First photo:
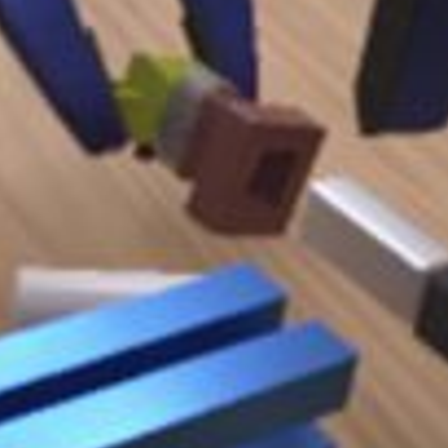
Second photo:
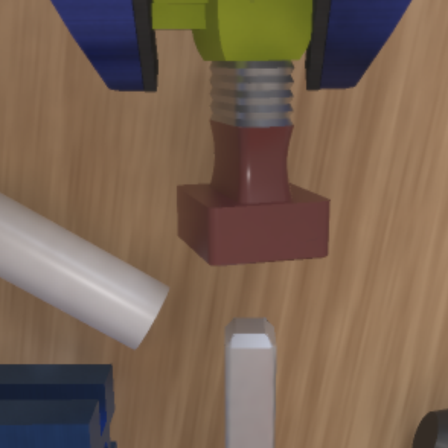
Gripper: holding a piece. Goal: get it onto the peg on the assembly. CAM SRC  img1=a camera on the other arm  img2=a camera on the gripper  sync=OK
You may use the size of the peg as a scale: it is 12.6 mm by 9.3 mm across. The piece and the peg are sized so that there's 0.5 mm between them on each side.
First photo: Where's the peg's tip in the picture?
(316, 203)
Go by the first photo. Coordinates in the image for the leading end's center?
(269, 182)
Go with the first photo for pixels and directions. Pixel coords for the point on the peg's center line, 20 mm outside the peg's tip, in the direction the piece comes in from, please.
(255, 157)
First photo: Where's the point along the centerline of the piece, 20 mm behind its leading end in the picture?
(212, 138)
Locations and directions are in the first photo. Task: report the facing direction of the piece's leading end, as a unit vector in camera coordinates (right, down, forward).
[0.49, 0.61, -0.62]
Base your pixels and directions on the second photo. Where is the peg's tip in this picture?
(249, 325)
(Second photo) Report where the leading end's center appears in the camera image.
(248, 246)
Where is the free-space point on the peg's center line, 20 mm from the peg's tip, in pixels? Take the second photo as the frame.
(250, 217)
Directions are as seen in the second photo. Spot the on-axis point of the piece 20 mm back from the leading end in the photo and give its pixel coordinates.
(249, 132)
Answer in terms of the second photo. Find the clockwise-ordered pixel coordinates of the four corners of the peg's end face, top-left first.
(233, 317), (265, 317), (268, 334), (233, 334)
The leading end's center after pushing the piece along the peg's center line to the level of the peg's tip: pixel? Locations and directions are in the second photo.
(248, 320)
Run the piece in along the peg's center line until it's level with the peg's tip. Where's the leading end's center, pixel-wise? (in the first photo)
(313, 215)
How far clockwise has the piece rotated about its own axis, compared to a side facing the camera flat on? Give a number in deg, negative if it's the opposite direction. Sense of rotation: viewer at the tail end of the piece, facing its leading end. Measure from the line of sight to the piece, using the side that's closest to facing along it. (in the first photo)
23
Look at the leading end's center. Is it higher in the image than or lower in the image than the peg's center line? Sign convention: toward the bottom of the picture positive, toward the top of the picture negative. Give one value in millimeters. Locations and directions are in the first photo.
2
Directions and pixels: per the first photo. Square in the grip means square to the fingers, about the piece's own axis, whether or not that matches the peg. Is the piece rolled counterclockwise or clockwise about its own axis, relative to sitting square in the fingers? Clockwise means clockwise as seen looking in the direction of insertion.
counterclockwise
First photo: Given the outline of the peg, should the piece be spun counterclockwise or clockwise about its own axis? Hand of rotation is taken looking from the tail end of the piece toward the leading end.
clockwise
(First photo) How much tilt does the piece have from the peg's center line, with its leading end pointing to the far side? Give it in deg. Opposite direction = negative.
0
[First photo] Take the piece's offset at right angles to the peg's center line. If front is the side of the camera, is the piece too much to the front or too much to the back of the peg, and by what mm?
Too much to the back, 1 mm.
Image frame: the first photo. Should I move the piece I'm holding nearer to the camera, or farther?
I should move it nearer.
